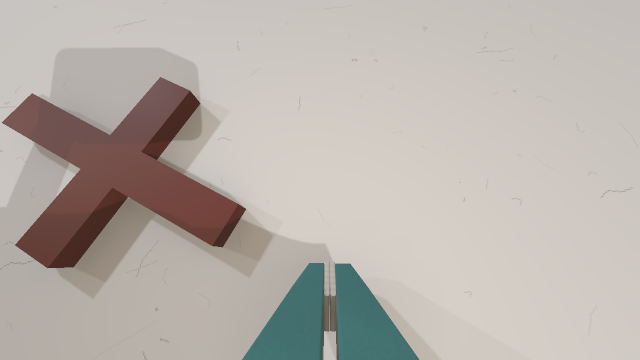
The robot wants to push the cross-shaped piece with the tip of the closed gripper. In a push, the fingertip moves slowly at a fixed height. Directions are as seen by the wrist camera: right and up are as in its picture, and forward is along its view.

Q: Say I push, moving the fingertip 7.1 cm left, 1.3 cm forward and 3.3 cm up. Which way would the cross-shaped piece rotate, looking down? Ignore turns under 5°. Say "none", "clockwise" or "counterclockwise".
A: none

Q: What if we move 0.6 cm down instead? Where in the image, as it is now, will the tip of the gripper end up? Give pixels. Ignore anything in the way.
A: (329, 294)

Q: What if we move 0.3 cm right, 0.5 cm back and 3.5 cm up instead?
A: (338, 188)

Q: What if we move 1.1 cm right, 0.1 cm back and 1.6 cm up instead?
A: (358, 238)

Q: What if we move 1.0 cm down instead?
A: (329, 302)
